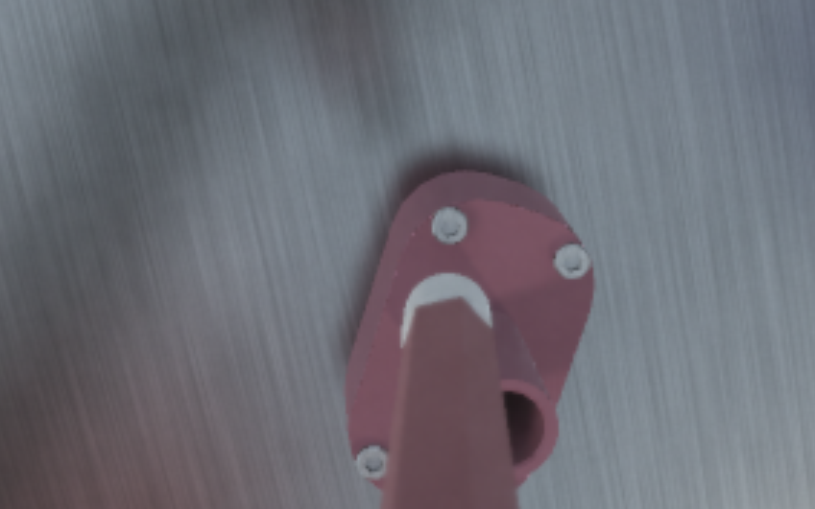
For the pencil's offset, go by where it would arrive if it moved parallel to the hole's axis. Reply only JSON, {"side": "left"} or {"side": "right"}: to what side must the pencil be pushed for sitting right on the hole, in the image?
{"side": "right"}
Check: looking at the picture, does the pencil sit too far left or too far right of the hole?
Too far left
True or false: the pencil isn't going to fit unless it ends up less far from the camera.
False
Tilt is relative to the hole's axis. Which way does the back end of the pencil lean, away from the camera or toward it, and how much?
Toward the camera, 8 degrees.
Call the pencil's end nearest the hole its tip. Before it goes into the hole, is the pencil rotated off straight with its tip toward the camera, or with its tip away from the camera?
It's rotated with its tip away from the camera.
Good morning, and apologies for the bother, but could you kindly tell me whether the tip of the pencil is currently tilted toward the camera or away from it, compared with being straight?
Away
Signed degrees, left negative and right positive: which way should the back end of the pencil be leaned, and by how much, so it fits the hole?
+3°
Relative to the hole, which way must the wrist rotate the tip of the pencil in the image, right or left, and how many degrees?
Left, 3 degrees
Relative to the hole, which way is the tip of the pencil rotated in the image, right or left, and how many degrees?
Right, 3 degrees
